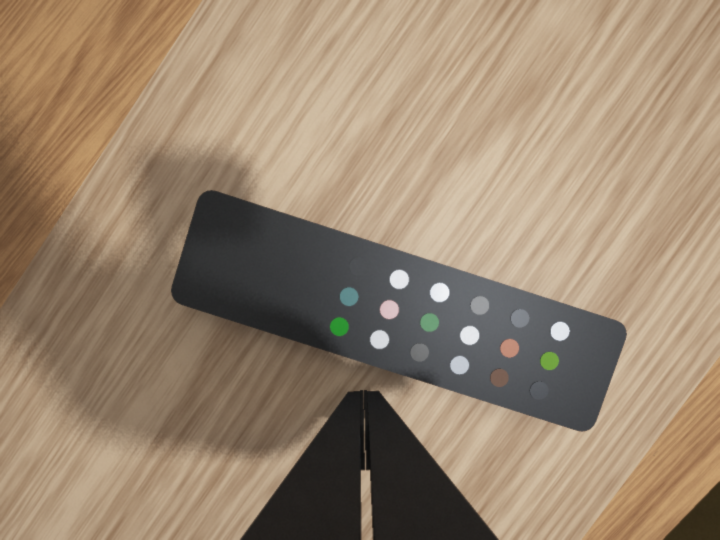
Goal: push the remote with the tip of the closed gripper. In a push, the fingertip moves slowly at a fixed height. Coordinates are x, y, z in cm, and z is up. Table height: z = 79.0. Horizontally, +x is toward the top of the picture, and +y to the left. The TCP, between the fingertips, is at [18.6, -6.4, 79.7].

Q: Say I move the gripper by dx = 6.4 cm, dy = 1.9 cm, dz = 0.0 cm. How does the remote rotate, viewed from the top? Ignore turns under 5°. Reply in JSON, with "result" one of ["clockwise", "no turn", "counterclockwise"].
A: {"result": "clockwise"}
